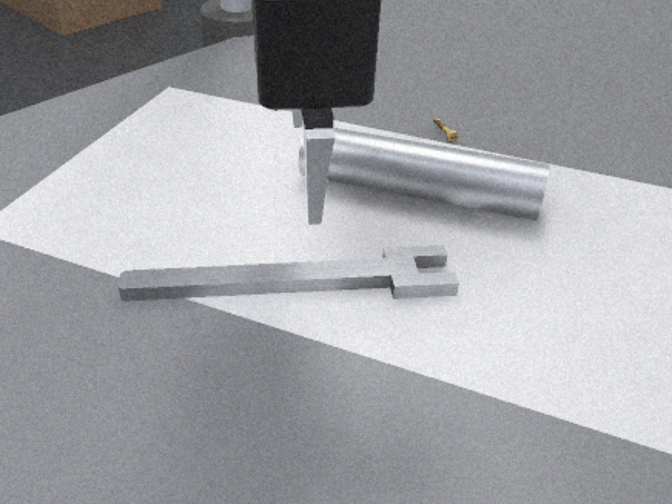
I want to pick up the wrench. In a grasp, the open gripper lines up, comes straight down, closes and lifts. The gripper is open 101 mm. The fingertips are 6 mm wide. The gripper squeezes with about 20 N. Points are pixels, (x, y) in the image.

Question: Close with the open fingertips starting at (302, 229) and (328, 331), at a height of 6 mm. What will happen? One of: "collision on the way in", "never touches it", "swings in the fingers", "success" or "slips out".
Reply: success
